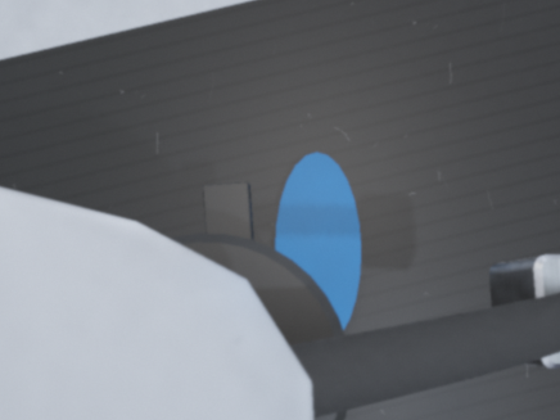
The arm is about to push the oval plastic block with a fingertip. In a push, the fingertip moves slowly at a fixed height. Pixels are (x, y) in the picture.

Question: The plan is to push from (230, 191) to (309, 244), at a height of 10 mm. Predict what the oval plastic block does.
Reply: It slides along with almost no turn.

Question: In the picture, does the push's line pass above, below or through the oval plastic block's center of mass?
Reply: Through it

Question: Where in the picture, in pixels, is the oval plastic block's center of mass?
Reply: (318, 251)
